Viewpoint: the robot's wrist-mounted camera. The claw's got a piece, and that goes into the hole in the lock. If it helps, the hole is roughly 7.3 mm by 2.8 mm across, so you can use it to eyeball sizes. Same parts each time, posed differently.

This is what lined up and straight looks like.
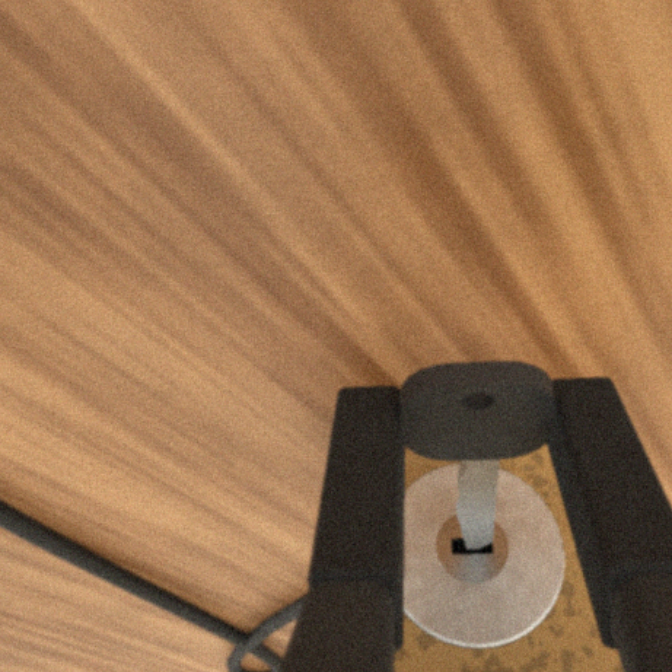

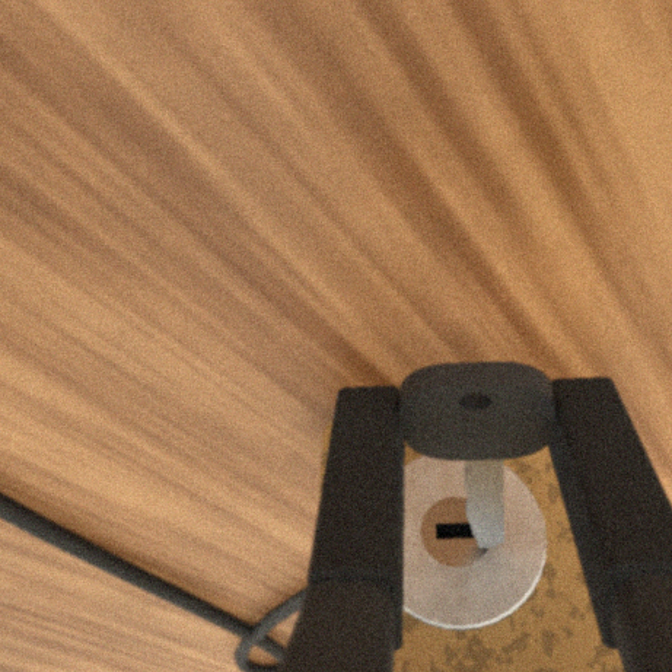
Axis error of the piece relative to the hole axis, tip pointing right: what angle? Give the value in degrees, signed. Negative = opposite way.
1
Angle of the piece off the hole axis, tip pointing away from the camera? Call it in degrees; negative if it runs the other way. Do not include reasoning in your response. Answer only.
0
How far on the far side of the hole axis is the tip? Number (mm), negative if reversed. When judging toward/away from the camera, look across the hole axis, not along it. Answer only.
-2.6
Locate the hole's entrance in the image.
(455, 530)
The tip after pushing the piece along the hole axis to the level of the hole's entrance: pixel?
(484, 545)

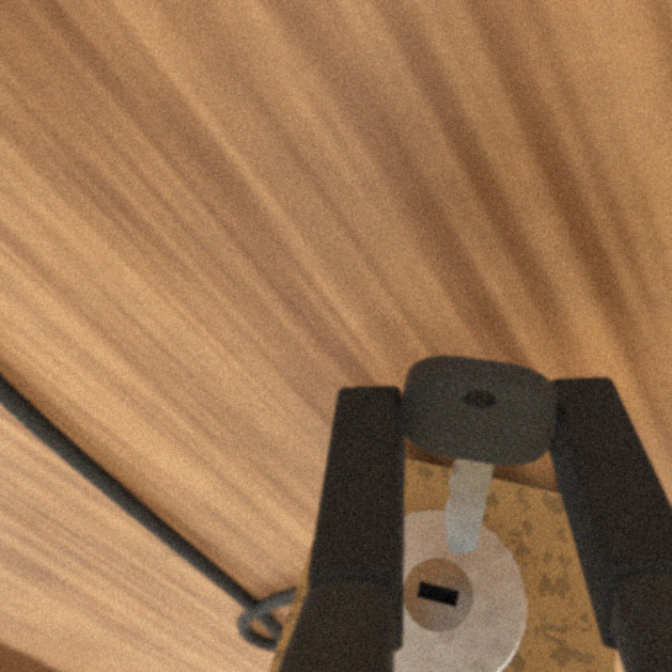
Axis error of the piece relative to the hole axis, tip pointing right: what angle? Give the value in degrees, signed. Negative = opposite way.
-3
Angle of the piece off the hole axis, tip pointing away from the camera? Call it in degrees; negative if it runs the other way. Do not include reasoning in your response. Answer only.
-1
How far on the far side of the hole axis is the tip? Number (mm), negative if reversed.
4.4
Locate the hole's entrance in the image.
(437, 594)
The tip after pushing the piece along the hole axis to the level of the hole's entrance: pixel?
(455, 569)

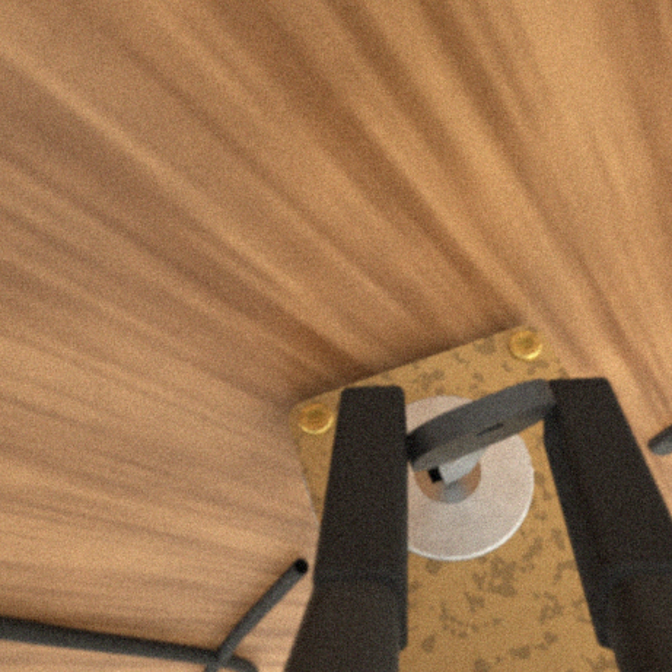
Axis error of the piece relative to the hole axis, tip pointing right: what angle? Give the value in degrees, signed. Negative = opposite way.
-5
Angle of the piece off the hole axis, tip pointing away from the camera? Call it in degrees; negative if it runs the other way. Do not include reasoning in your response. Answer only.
14
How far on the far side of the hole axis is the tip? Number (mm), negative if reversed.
-1.8
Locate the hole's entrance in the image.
(447, 470)
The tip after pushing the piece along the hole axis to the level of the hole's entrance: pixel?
(448, 479)

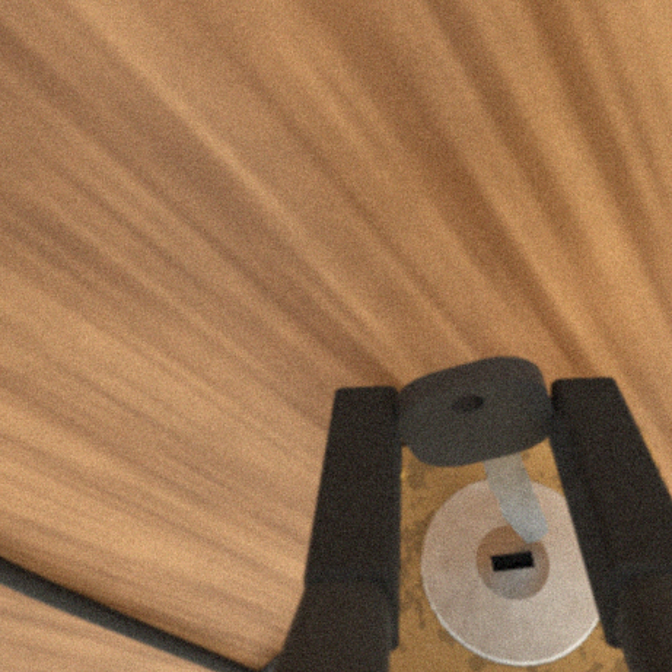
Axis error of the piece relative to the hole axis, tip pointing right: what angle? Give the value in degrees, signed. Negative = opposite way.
12
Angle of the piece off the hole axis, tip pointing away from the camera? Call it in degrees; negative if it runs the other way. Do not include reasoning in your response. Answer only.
5
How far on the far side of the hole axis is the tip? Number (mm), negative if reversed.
3.7
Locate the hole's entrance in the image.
(512, 561)
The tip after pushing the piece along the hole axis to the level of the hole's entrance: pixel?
(529, 544)

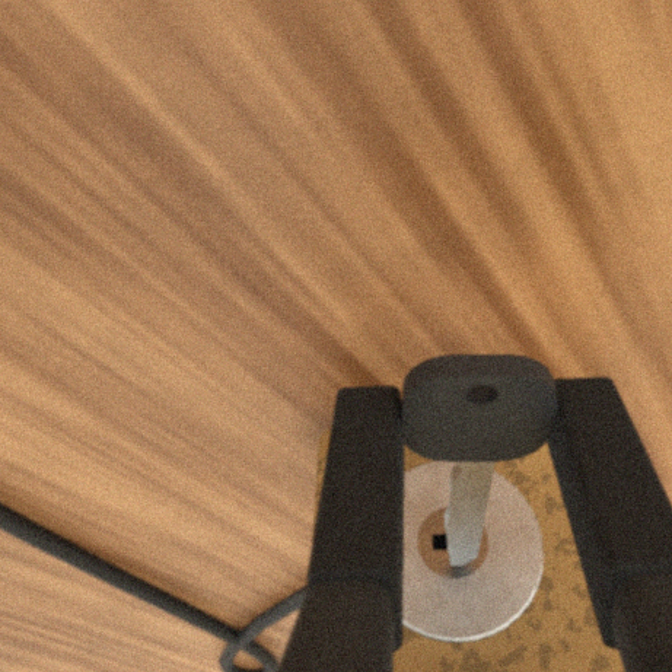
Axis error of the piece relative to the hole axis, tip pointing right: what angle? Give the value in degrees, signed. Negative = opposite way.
-4
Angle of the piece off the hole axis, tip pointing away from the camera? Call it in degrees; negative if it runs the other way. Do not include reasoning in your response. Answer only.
-4
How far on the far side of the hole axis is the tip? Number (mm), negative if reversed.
-4.0
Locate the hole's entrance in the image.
(452, 541)
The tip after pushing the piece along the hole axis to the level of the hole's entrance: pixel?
(455, 565)

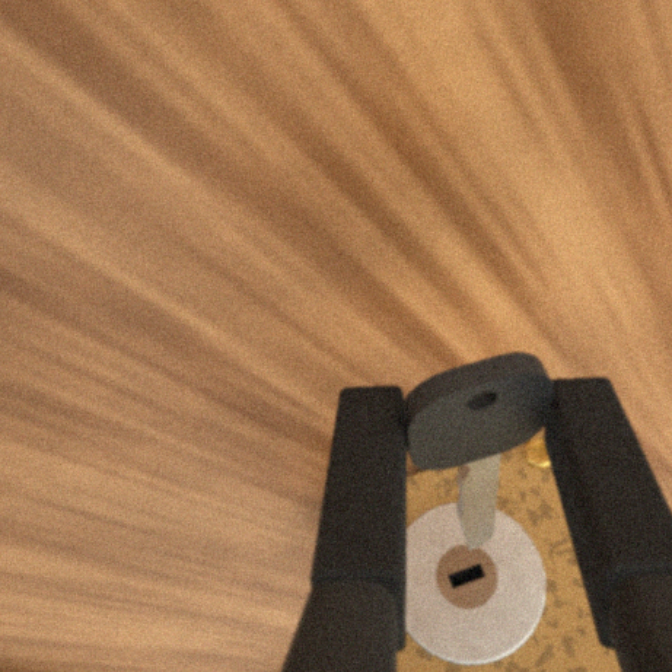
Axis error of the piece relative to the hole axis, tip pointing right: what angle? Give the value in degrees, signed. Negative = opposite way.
-1
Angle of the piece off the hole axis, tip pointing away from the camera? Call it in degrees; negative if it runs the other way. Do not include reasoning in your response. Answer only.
0
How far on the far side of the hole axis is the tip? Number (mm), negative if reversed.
-3.1
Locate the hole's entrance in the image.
(466, 576)
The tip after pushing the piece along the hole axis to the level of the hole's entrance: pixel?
(473, 592)

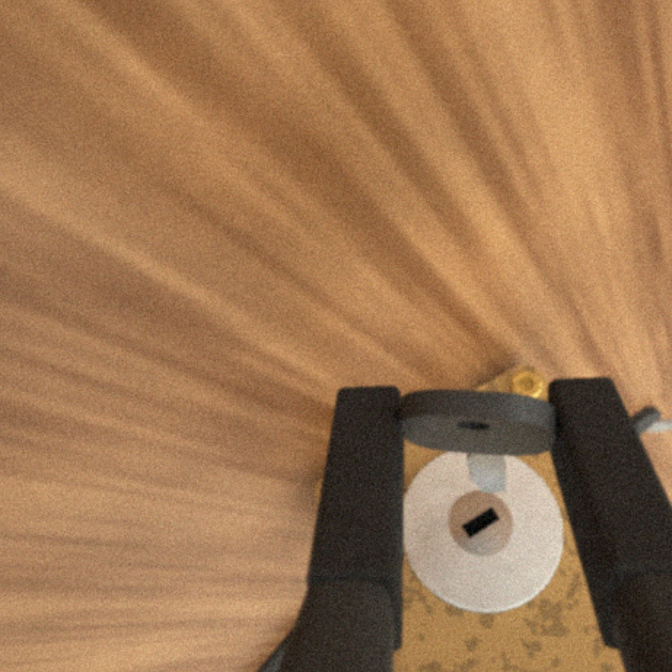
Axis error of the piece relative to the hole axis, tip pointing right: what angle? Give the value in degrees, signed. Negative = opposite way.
4
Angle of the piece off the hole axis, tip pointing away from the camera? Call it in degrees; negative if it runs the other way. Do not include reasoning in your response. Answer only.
12
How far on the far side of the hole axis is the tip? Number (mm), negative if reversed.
2.0
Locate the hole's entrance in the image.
(480, 522)
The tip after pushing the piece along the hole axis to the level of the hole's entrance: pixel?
(482, 512)
